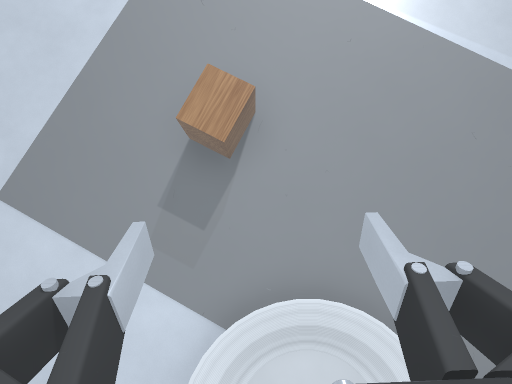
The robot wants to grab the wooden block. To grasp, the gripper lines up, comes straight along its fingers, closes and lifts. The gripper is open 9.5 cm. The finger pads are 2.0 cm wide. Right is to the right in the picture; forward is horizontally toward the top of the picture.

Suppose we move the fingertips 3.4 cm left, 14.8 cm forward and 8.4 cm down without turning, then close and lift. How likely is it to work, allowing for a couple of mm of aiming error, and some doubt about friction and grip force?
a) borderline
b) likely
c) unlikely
c

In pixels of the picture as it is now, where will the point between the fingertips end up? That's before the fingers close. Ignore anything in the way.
[212, 47]
